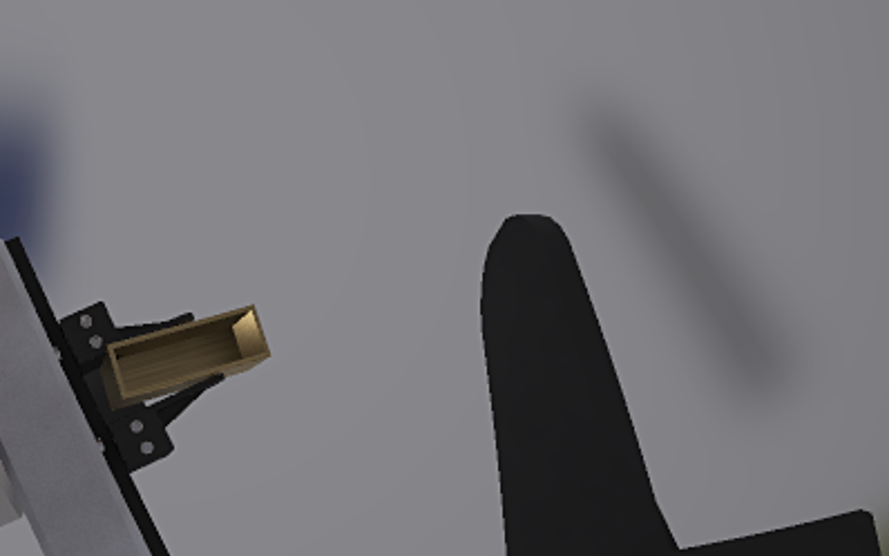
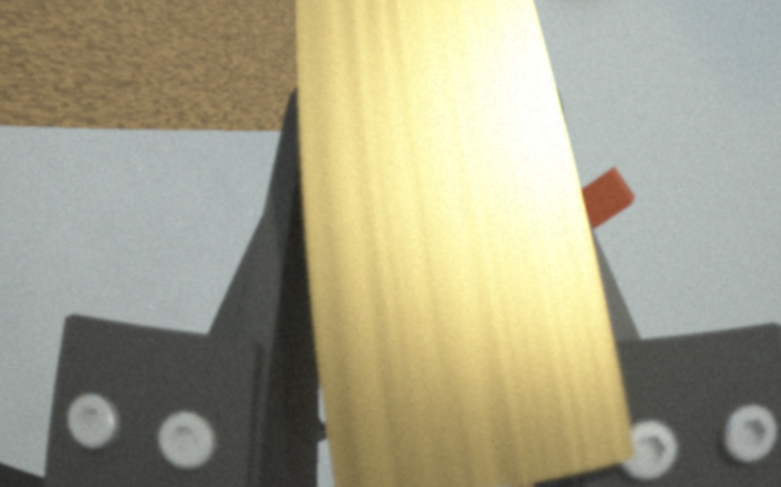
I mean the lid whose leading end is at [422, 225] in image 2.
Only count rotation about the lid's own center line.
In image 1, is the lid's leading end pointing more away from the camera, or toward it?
Toward

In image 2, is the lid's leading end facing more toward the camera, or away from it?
Away

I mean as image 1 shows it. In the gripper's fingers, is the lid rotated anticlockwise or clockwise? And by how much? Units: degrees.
Clockwise, 8°
